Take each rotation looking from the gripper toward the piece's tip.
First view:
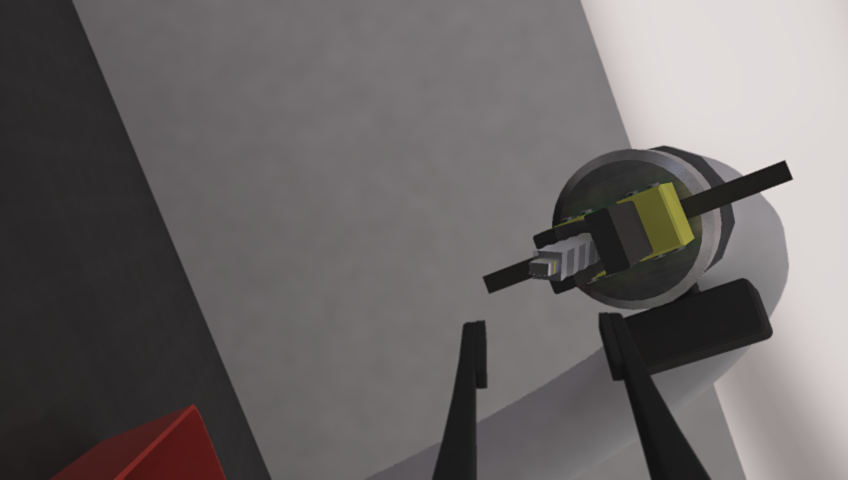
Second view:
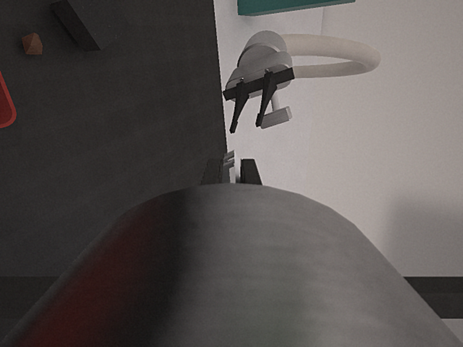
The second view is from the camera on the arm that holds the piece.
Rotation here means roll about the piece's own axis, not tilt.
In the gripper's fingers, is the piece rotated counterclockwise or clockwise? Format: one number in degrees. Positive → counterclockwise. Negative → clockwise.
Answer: 24.9
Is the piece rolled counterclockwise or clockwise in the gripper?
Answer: counterclockwise
